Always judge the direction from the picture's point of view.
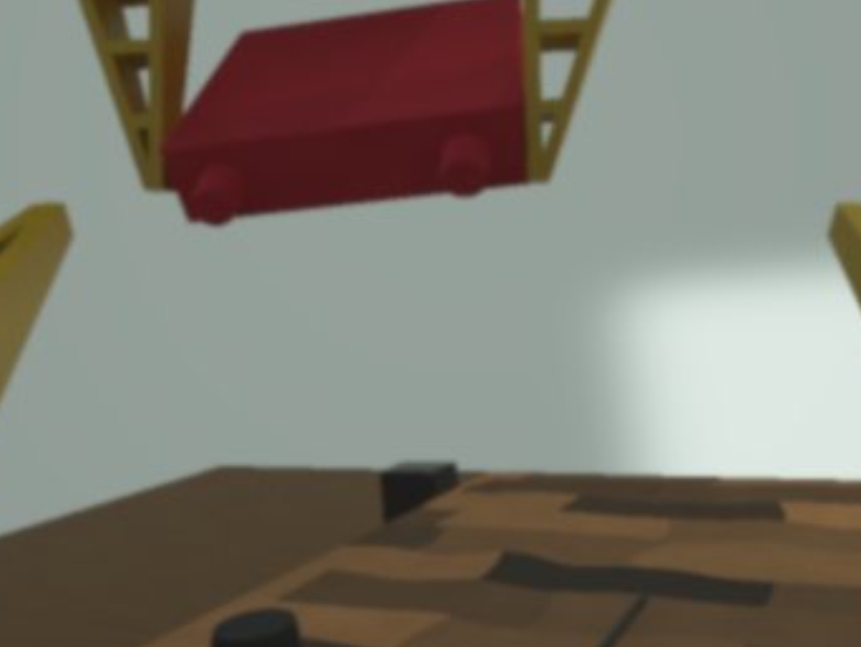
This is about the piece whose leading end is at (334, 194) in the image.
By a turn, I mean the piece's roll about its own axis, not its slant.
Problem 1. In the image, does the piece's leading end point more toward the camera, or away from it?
toward

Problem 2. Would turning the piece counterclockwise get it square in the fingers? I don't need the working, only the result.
no

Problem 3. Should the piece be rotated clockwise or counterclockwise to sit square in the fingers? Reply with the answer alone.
clockwise
